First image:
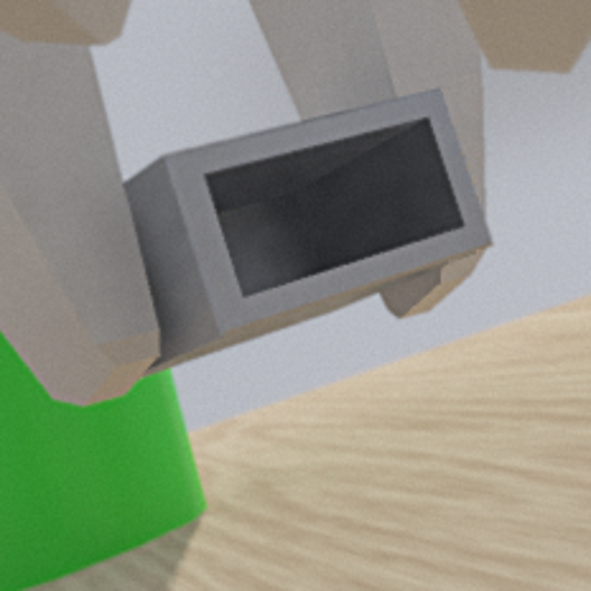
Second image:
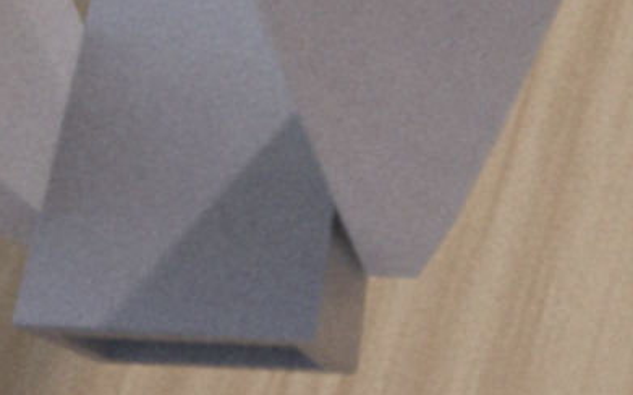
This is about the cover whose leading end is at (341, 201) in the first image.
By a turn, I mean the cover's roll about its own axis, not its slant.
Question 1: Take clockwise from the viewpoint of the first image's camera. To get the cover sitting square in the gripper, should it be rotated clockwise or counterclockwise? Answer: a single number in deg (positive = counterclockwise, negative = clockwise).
-4

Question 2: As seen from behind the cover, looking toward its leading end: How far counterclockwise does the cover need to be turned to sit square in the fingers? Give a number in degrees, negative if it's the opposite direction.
4

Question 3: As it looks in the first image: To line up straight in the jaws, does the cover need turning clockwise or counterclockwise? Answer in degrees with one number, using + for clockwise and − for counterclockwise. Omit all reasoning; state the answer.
4
